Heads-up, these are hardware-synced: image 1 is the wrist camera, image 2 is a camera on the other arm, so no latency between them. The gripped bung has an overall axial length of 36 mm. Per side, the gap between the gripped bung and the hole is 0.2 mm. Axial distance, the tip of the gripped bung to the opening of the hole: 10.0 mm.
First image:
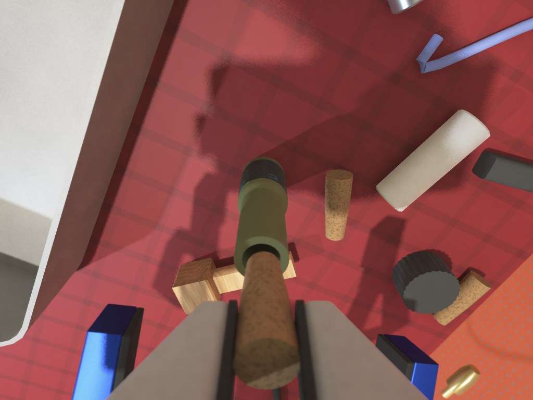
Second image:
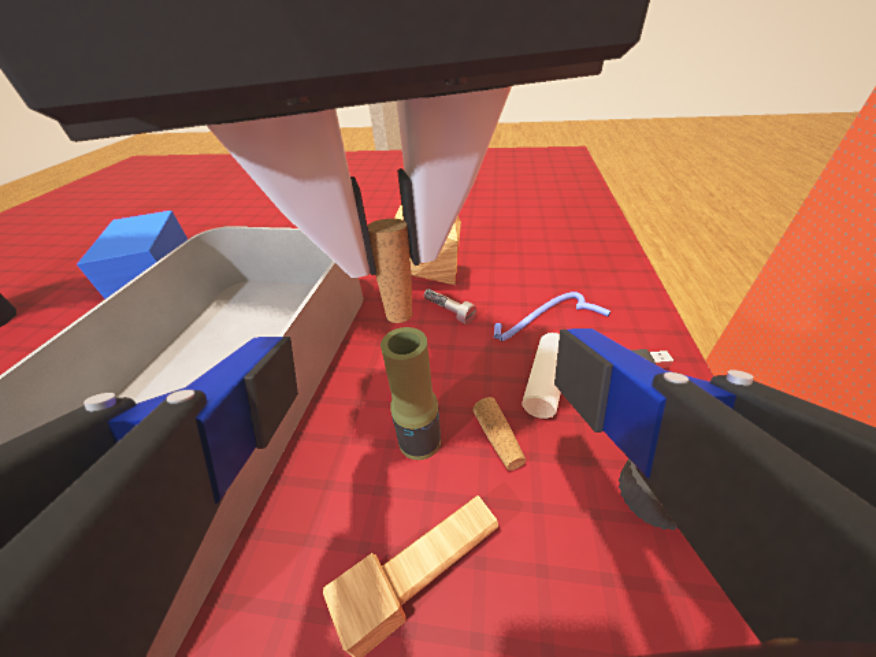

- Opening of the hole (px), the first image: [261, 259]
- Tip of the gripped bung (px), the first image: [263, 266]
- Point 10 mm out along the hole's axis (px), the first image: [261, 279]
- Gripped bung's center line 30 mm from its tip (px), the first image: [266, 341]
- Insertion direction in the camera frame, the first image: [0.00, -0.45, 0.89]
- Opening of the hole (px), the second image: [403, 342]
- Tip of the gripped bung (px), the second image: [399, 315]
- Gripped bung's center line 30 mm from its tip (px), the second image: [389, 242]
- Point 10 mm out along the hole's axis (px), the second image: [400, 323]
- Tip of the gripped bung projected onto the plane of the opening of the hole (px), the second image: [402, 334]
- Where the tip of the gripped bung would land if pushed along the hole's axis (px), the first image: [263, 247]

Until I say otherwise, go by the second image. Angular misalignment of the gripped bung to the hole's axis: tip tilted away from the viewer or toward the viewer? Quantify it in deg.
Toward, 6 degrees

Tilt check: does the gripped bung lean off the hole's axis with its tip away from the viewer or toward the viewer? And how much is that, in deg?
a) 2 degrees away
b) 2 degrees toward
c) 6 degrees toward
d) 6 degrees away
c

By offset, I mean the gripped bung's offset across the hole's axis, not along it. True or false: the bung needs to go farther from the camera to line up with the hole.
False

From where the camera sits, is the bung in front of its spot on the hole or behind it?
behind

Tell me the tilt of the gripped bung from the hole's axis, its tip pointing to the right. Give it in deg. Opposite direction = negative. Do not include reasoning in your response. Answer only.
-1
